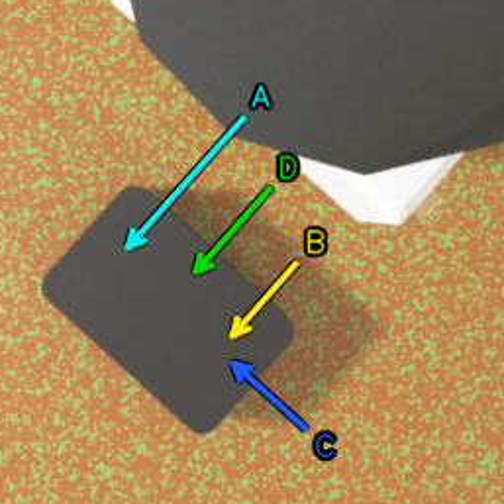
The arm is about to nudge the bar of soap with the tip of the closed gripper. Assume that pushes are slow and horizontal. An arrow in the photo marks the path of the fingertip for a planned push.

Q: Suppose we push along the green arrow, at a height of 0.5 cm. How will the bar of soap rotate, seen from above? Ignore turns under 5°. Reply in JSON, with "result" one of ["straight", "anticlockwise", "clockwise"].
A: {"result": "straight"}
